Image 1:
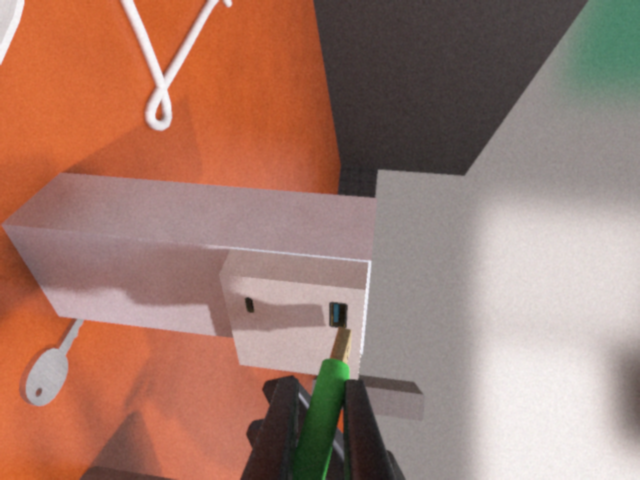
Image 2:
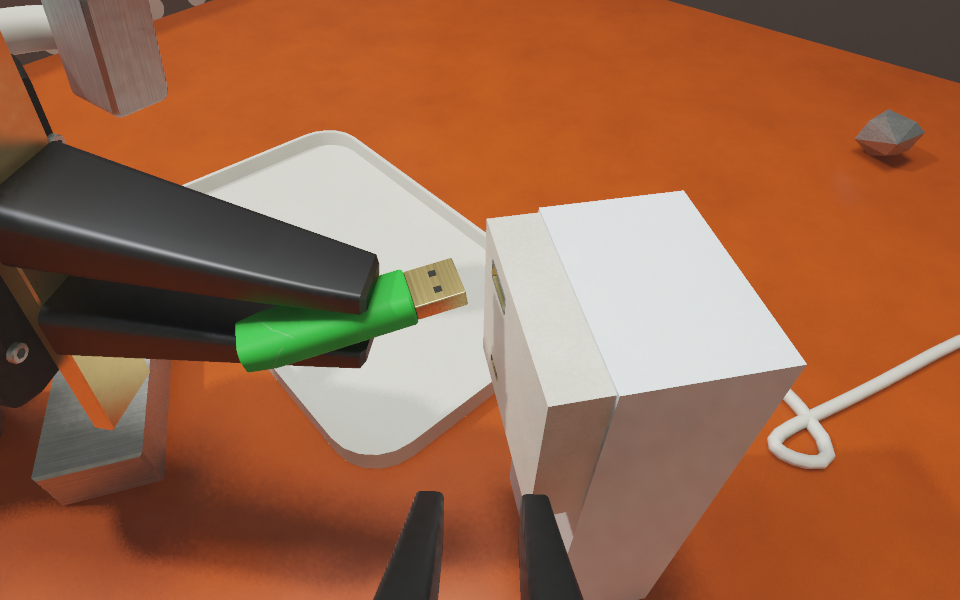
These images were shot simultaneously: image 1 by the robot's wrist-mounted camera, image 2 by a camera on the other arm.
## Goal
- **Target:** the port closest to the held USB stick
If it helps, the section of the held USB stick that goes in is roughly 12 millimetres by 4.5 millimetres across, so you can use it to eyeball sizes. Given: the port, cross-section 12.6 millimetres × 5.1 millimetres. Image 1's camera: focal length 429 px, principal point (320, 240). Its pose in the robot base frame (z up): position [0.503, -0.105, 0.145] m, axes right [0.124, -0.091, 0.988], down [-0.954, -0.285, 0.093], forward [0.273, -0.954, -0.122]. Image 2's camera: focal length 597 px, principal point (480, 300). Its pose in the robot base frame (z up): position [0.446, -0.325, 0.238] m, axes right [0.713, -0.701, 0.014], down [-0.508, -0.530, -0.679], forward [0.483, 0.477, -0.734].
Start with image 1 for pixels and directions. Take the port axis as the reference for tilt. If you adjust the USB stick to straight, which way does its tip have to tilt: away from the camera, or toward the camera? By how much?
Away from the camera, 7 degrees

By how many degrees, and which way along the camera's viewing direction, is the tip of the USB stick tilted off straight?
7° toward the camera

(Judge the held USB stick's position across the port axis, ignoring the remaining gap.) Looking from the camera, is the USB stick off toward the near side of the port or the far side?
Near side

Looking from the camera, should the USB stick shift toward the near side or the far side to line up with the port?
Far side
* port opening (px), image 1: (338, 315)
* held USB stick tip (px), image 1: (344, 337)
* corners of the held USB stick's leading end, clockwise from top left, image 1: (338, 326), (351, 329), (351, 347), (338, 344)
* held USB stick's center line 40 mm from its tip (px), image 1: (310, 460)
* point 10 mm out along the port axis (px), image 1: (334, 338)
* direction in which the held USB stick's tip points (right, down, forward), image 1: [0.27, -0.71, 0.65]
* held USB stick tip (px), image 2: (459, 280)
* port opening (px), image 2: (498, 286)
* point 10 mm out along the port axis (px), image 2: (457, 292)
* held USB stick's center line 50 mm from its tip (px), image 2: (246, 346)
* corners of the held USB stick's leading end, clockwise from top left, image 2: (451, 256), (466, 291), (468, 304), (454, 270)
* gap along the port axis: 9.2 mm
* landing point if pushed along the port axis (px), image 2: (498, 275)
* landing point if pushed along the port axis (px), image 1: (347, 315)
